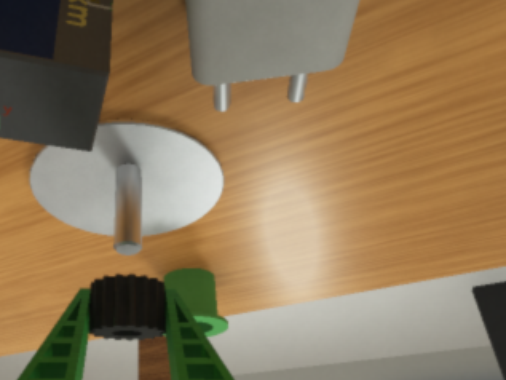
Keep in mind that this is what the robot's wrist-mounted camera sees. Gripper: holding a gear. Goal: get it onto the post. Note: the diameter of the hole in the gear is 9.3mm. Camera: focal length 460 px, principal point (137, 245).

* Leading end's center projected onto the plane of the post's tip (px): (128, 256)
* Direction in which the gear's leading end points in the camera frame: [0.01, -0.93, 0.37]
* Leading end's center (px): (127, 285)
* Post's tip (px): (127, 250)

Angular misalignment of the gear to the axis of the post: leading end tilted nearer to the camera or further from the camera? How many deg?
6° nearer

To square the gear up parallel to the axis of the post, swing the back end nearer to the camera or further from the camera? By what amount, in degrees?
6° nearer

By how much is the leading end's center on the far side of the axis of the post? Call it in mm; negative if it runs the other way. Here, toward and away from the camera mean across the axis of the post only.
4.9

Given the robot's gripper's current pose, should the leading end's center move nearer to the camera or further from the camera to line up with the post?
Nearer
